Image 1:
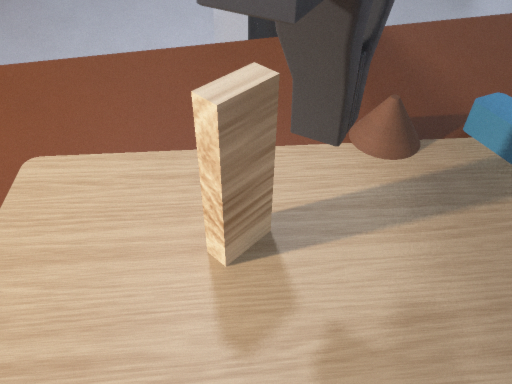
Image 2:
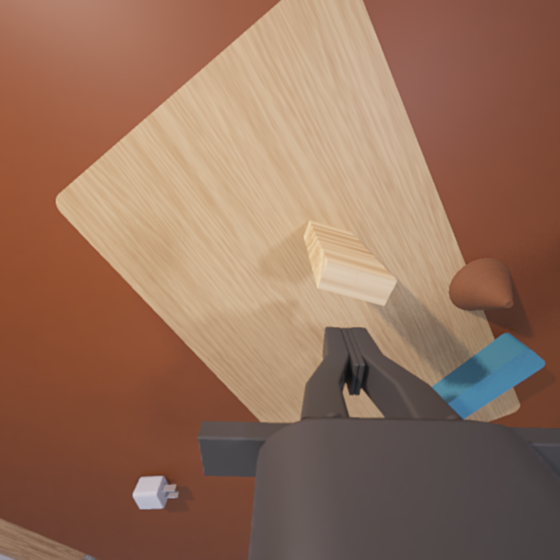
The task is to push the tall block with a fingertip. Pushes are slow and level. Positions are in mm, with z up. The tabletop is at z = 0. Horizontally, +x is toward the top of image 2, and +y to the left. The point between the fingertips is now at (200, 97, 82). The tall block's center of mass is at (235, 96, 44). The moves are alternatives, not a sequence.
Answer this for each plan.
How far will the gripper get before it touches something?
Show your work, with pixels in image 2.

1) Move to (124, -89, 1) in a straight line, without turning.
Path of the gripper's tip: (343, 341) to (524, 356)
Height above the table: 82 mm to 1 mm
After 163 mm, a finger hits the hammer at (506, 363).
Answer: About 163 mm

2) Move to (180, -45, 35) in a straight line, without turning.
Path of the gripper's tip: (343, 341) to (532, 325)
Height above the table: 82 mm to 35 mm
Nothing is in the way.
Answer: All the way

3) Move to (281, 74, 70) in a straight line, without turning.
Path of the gripper's tip: (343, 341) to (410, 170)
Height above the table: 82 mm to 70 mm
After 18 mm, a finger hits the tall block at (384, 304).
Answer: About 18 mm
